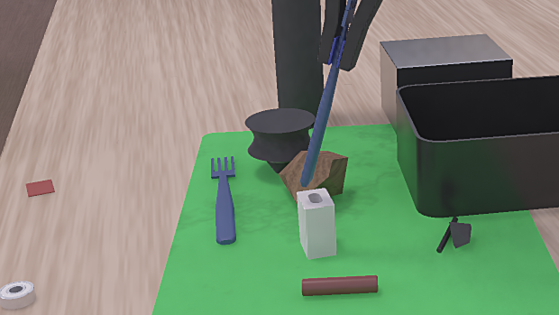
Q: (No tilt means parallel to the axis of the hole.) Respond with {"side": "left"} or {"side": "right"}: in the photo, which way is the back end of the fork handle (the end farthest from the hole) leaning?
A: {"side": "right"}
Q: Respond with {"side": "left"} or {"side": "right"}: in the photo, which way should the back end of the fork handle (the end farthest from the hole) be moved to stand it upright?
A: {"side": "left"}
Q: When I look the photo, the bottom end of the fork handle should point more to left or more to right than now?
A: right
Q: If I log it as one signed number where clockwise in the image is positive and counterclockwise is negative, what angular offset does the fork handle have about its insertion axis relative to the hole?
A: 30°
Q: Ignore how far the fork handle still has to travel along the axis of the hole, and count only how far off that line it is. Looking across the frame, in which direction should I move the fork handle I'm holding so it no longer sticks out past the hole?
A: To the right.
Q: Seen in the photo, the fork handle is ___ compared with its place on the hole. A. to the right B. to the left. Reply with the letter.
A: B
